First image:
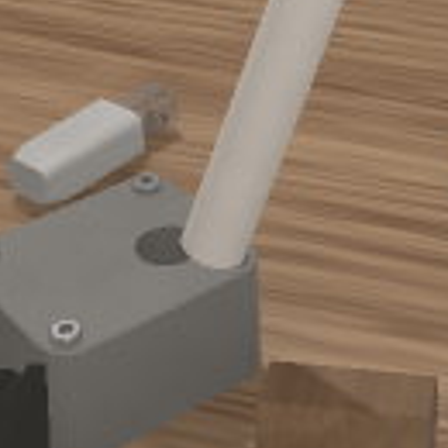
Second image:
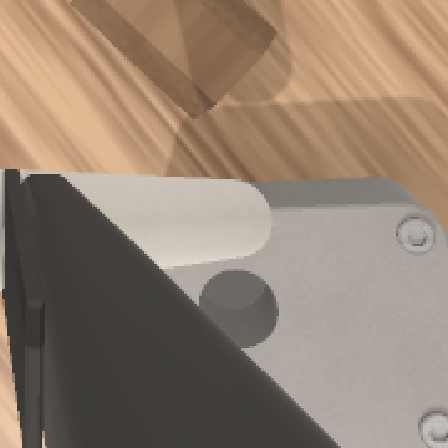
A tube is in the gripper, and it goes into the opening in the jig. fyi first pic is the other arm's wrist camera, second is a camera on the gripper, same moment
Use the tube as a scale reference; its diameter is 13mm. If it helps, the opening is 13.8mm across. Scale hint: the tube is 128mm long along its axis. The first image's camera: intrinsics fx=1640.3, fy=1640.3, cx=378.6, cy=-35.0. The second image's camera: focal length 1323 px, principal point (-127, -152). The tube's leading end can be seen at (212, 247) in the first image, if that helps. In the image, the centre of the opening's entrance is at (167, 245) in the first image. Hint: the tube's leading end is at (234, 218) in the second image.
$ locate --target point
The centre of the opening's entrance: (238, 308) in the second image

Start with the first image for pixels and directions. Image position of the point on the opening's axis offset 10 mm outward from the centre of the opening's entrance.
(165, 205)
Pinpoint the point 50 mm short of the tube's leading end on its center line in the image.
(293, 33)
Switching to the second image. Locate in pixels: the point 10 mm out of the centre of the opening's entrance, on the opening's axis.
(241, 324)
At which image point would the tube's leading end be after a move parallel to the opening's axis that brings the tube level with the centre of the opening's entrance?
(231, 207)
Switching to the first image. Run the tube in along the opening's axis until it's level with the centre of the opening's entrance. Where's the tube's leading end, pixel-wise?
(214, 287)
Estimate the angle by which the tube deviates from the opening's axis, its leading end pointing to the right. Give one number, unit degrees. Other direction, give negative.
-20
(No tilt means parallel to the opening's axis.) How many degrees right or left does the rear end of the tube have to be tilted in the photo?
20° left.
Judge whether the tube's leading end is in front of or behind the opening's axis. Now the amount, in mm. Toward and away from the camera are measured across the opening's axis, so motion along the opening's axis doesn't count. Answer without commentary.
In front, 15.3 mm
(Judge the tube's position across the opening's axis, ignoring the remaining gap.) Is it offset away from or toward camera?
Toward
